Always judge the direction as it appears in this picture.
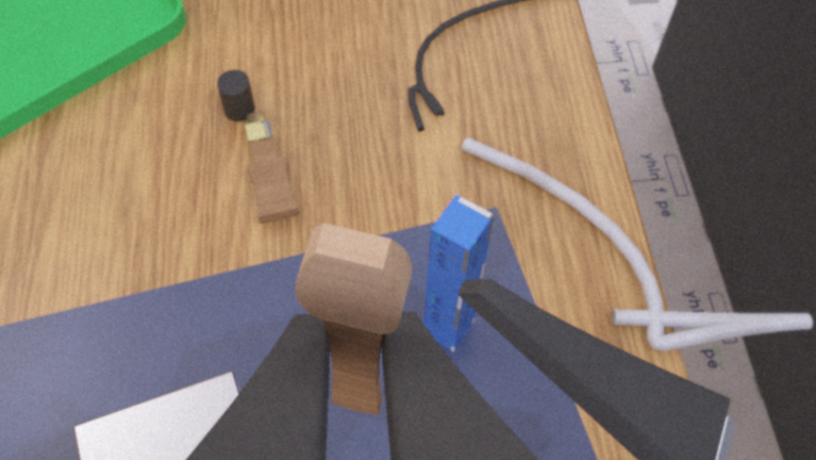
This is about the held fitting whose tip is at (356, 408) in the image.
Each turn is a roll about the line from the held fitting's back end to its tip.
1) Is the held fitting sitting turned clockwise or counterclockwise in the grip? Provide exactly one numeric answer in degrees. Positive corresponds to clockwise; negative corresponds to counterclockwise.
16
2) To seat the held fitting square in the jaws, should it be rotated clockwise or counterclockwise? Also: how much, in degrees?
counterclockwise, 16°
